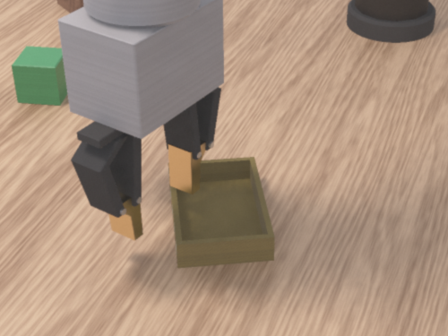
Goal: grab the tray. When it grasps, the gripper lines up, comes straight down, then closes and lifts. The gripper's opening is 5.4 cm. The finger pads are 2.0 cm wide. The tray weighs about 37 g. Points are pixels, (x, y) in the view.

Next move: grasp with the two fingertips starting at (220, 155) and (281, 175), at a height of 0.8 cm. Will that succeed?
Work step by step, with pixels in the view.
Way in: clear.
The fingers overlap it by 1.2 cm from their tips.
They only catch its edge, so the first finger pushes it aside.
Answer: No.
